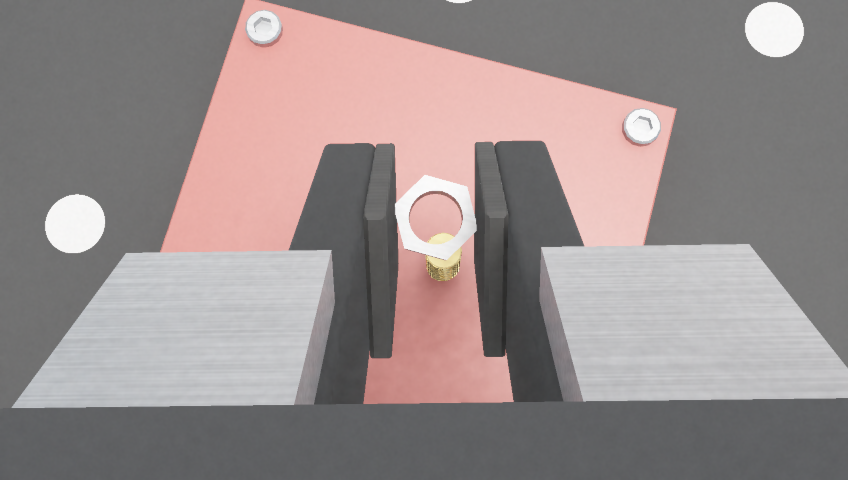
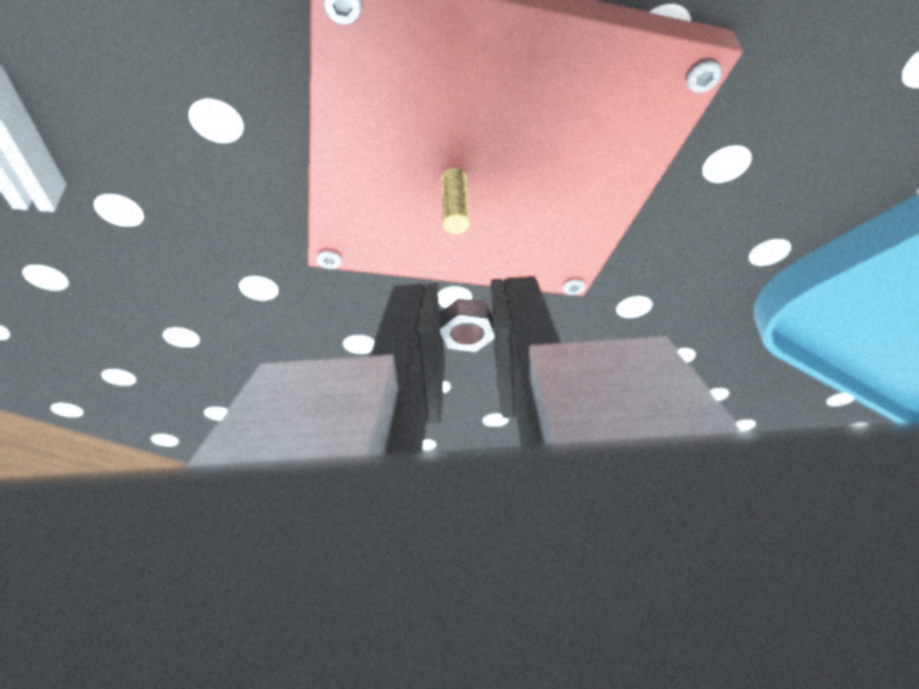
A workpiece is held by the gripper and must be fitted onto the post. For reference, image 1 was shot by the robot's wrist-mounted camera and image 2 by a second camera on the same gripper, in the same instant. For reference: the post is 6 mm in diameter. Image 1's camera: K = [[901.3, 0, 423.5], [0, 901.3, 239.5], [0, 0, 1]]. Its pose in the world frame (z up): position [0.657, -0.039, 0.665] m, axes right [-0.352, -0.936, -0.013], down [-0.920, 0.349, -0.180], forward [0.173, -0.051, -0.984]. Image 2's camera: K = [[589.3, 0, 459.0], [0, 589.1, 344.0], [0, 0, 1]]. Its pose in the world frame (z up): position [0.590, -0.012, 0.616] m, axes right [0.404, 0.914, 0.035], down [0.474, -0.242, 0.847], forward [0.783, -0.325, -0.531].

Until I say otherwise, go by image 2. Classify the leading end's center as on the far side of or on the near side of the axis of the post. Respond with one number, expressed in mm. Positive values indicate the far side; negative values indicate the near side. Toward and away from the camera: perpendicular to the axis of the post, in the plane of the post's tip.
-0.2

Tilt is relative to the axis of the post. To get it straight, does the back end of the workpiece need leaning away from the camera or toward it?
Away from the camera

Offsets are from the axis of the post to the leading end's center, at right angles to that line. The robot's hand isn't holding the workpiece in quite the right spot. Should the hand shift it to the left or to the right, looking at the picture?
It should shift it to the left.

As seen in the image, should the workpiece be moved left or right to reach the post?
Left

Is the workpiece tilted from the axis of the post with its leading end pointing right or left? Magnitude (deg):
0.7° right
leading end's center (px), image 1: (435, 220)
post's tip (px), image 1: (443, 250)
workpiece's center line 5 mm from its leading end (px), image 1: (435, 217)
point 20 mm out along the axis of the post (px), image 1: (444, 225)
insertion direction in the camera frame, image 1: [0.01, 0.18, 0.98]
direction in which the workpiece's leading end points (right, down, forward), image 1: [0.00, 0.04, 1.00]
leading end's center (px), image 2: (466, 314)
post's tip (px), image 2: (456, 224)
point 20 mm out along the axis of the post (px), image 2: (459, 297)
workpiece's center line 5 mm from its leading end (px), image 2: (467, 333)
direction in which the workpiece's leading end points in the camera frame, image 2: [-0.02, -0.77, 0.64]
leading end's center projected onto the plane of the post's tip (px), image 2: (462, 223)
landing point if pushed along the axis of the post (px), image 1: (435, 251)
